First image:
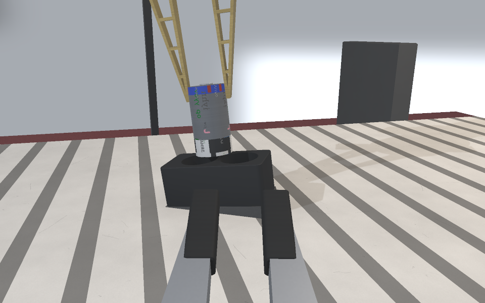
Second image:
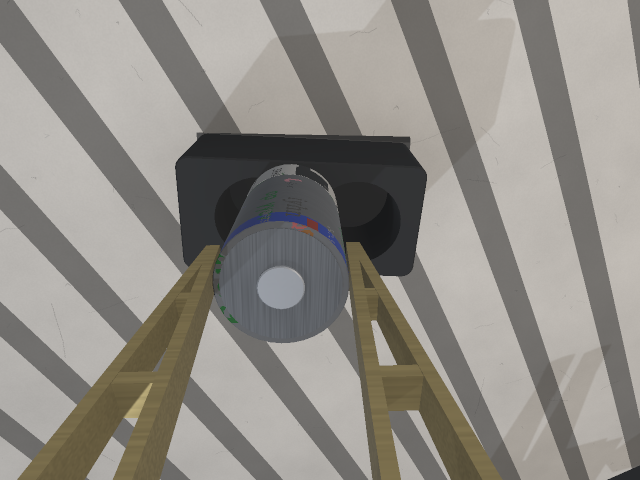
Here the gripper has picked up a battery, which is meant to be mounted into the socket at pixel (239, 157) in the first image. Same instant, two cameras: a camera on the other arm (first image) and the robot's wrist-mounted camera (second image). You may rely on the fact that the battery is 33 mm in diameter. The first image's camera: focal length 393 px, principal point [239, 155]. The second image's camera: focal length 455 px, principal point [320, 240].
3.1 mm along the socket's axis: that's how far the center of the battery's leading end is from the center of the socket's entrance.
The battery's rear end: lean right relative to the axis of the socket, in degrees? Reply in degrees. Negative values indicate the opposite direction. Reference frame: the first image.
+1
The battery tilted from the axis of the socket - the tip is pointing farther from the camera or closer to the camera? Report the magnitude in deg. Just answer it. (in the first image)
Closer, 4°
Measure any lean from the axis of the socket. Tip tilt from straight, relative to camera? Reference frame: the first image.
4° toward the camera.
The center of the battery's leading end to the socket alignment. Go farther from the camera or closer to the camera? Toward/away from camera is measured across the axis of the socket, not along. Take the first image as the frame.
Closer
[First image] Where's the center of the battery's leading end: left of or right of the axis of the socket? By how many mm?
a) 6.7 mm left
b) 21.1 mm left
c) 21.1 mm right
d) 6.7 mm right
b
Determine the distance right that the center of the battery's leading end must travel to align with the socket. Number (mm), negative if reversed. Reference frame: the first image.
+21.1
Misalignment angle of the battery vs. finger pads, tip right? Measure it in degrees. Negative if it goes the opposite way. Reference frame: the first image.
0
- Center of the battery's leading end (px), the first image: [214, 153]
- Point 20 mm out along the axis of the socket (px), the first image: [236, 135]
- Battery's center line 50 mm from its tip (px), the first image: [207, 97]
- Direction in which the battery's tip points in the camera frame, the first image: [0.10, 0.98, 0.19]
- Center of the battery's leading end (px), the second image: [291, 208]
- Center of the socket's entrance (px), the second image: [356, 223]
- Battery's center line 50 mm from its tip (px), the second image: [283, 266]
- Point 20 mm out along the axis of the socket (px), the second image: [361, 247]
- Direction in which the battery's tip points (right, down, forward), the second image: [-0.01, -0.37, 0.93]
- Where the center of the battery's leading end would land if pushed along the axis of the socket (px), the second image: [292, 205]
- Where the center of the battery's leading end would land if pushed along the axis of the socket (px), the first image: [214, 156]
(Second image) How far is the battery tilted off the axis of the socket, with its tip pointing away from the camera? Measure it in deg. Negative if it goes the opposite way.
+4
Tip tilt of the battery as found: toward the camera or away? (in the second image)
As found, the tip is tilted 4° away from the camera.
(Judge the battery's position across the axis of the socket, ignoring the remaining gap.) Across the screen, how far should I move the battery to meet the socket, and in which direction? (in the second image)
23.7 mm to the right
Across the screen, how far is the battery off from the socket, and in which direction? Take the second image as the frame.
23.7 mm to the left
